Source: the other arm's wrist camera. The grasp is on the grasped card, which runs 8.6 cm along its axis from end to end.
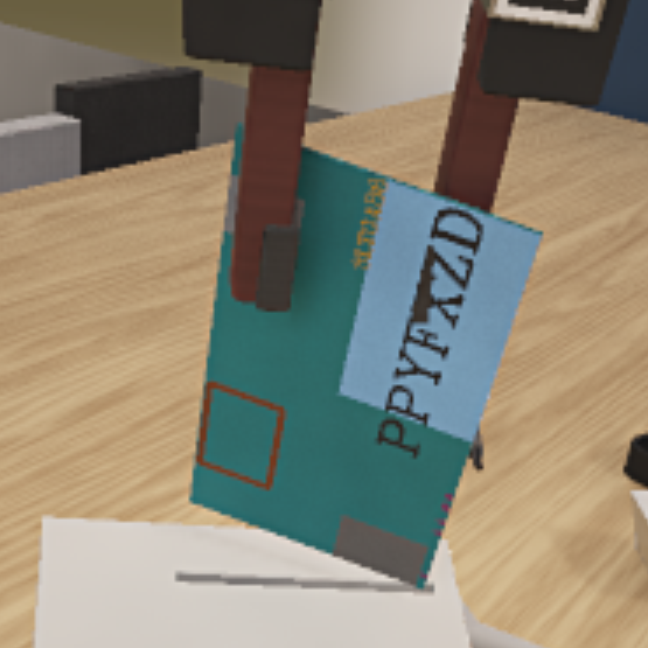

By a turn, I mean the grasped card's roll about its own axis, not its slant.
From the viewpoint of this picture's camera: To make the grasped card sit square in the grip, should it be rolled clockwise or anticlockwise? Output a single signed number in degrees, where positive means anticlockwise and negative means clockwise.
24

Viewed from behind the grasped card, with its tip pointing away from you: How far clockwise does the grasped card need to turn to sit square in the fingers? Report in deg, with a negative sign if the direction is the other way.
-24

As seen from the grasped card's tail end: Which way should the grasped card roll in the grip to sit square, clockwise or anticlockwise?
Anticlockwise

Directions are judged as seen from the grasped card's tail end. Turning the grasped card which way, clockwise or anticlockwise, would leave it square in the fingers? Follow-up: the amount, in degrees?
Anticlockwise, 24 deg
